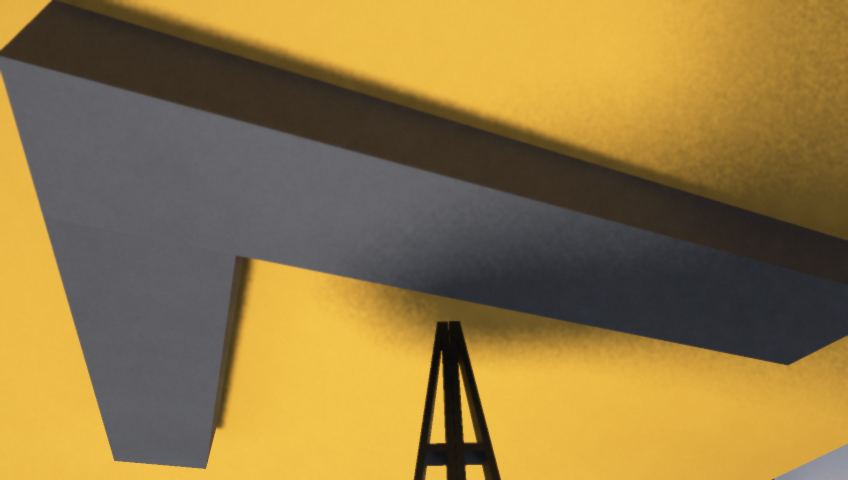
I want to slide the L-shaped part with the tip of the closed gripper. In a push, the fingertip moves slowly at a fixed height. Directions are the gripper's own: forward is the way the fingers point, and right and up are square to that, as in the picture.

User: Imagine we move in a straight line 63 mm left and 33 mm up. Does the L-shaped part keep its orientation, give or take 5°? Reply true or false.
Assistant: true
